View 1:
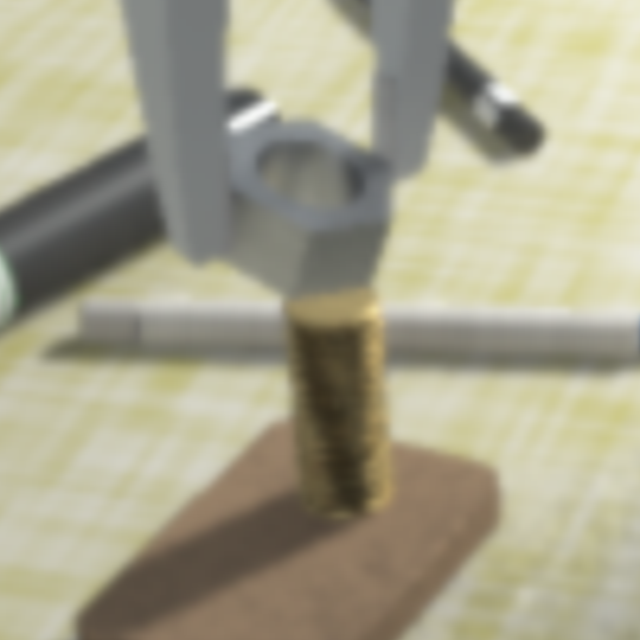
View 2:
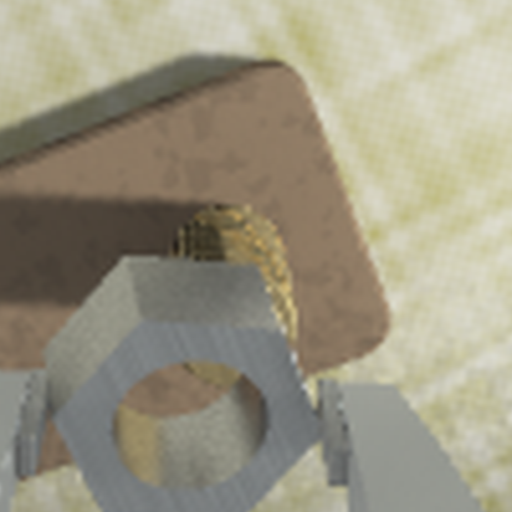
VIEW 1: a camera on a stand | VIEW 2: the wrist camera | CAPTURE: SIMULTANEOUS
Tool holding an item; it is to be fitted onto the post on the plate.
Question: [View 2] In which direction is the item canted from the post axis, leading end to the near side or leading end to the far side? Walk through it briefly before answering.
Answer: If it were straight, the item would be seen about 17° from end-on
It's seen about 35° from end-on
Its rear end leans 35 - 17 = 18° to the far side, so its leading end points to the near side
Final answer: near side
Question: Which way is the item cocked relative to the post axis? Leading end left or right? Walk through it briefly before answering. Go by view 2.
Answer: Leading end at (172, 356)
10 mm back along its center line: (185, 407)
If it were straight, that would be at (171, 383)
The difference has a component of 14.0 px right
At about 9.31 px/mm, that's 14.0 / 9.31 = 1.5 mm
Its rear end leans asin(1.5 / 10) = 9° that way, so its leading end points left
Final answer: left
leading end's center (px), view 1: (289, 243)
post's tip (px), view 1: (331, 299)
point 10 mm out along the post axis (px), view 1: (327, 243)
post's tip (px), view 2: (232, 328)
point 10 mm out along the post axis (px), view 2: (234, 351)
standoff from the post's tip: 12.8 mm
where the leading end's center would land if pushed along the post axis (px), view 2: (174, 325)
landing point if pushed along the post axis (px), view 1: (295, 315)
